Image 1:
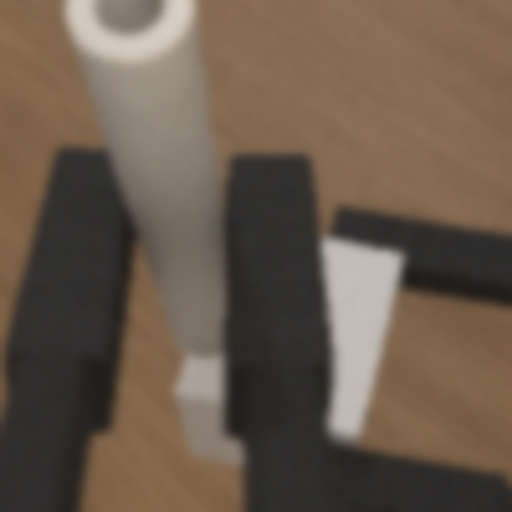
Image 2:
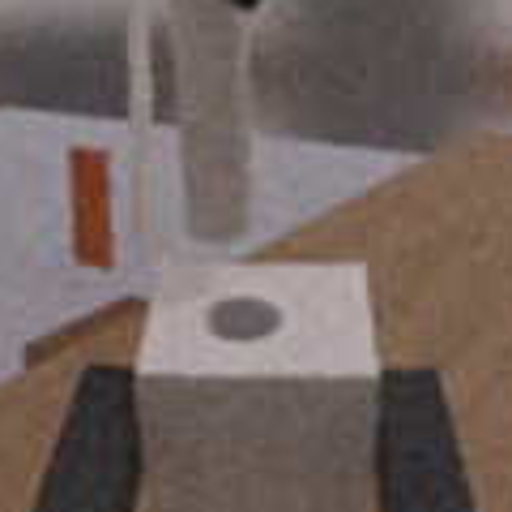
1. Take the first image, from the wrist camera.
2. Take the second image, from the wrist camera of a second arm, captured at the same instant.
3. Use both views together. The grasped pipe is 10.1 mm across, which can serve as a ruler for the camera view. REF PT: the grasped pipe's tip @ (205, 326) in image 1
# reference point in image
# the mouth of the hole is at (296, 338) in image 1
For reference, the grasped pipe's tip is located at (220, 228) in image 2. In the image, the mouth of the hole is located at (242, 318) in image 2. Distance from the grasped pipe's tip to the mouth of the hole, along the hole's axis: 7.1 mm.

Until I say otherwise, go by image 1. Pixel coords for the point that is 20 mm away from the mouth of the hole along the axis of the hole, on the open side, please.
(302, 298)
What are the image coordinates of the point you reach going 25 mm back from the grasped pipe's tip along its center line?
(192, 275)
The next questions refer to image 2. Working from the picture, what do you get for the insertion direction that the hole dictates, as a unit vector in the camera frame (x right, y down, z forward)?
[-0.01, 0.94, 0.34]
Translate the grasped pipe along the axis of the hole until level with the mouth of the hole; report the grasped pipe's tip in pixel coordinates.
(221, 270)
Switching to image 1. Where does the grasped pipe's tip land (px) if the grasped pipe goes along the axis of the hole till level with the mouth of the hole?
(206, 339)
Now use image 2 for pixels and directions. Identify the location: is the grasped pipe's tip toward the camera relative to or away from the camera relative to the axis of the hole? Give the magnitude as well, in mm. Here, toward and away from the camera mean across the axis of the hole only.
13.4 mm away
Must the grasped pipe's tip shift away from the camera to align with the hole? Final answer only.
No
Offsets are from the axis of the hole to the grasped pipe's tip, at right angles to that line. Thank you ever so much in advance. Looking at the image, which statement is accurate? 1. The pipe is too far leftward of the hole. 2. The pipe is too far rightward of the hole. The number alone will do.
1
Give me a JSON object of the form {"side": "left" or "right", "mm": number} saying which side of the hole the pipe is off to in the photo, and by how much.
{"side": "left", "mm": 2.8}
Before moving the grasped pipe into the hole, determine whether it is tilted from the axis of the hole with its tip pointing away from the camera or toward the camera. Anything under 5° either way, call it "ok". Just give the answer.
ok
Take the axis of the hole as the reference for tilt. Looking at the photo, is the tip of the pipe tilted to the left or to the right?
To the right.
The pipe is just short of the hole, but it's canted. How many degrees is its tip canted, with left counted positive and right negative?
-2°
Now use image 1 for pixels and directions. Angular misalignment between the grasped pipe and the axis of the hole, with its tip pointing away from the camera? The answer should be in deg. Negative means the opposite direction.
+1
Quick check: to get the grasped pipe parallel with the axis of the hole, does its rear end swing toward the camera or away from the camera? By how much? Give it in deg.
1° away
